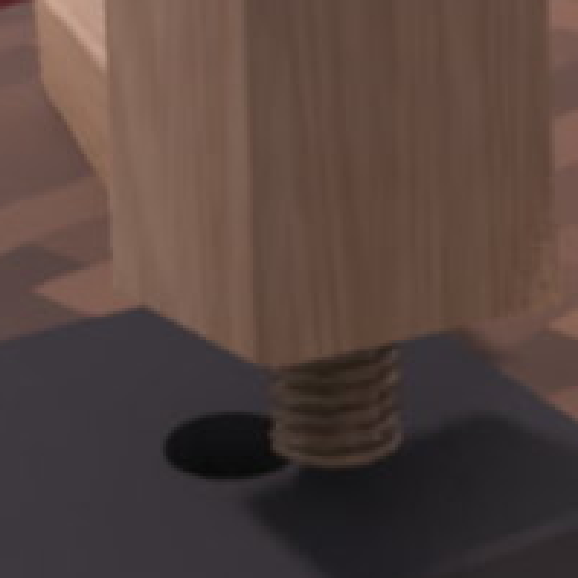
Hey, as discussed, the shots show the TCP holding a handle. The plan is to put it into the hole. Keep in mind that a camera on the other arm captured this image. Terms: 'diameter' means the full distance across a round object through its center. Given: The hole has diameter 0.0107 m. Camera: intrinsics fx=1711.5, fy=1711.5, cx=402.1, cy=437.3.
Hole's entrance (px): (231, 445)
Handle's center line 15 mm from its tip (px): (330, 251)
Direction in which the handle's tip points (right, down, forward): [0.02, 0.93, 0.36]
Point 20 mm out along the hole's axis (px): (223, 204)
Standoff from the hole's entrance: 2.2 mm
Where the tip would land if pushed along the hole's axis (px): (336, 469)
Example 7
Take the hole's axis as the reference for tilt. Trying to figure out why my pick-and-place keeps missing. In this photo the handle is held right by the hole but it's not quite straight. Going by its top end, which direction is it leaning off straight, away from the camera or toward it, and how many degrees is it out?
Away from the camera, 9°
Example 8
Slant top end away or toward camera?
toward
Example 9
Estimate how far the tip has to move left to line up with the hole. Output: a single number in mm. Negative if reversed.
8.0
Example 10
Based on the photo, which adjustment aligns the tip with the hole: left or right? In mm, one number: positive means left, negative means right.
8.0
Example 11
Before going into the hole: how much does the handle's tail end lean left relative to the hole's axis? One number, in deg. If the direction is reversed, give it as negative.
2
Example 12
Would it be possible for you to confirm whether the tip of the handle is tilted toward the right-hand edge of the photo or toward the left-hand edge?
It is tilted toward the right-hand edge.
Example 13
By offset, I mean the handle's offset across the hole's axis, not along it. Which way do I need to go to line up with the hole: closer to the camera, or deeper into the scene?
Deeper into the scene.
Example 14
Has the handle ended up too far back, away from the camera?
No
